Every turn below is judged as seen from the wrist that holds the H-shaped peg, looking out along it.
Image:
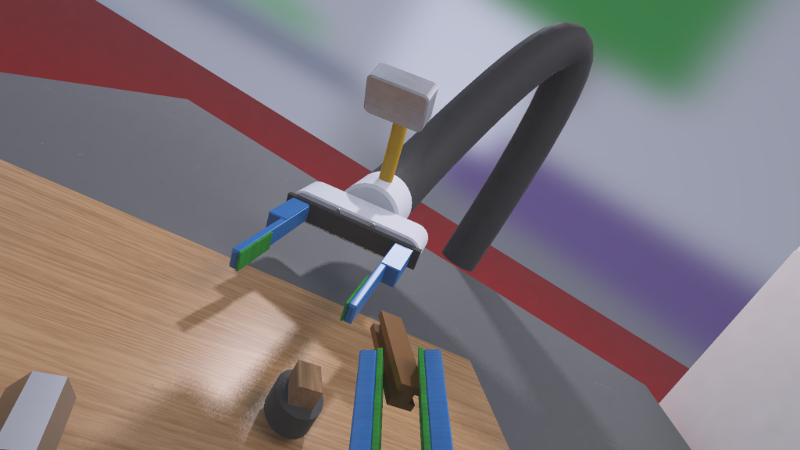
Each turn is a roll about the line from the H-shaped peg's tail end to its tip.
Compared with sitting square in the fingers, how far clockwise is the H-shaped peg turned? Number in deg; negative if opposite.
32
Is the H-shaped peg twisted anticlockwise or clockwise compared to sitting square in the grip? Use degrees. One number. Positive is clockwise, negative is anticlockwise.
32
